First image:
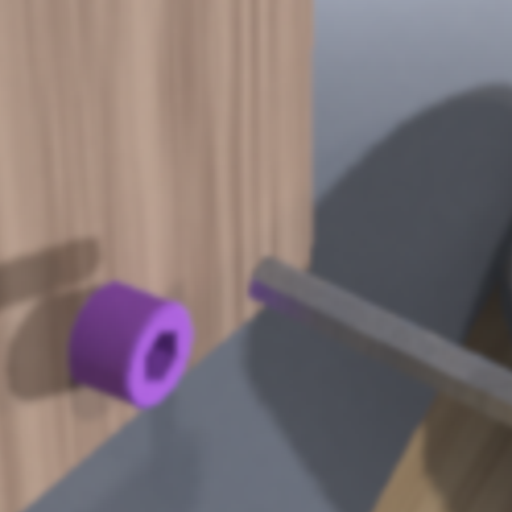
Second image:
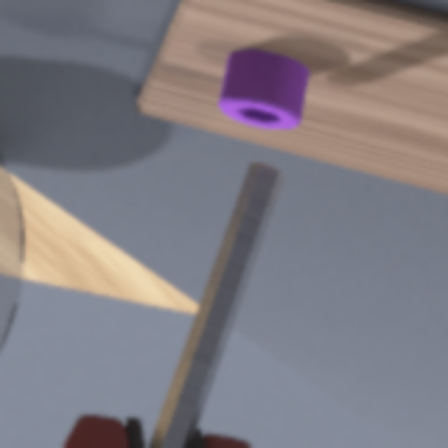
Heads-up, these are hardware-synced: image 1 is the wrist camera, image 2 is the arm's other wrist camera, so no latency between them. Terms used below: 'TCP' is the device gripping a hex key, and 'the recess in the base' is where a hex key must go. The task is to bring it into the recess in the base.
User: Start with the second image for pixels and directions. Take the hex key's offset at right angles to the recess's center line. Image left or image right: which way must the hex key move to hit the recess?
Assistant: Image left

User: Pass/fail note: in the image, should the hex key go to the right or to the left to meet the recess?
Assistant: To the left

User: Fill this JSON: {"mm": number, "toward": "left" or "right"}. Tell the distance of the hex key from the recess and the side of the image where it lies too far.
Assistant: {"mm": 2.3, "toward": "right"}

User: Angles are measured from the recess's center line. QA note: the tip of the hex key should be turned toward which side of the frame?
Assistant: Left

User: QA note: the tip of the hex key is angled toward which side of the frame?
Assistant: Right

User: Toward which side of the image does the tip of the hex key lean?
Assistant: Right

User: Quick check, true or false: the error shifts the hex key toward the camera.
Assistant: False
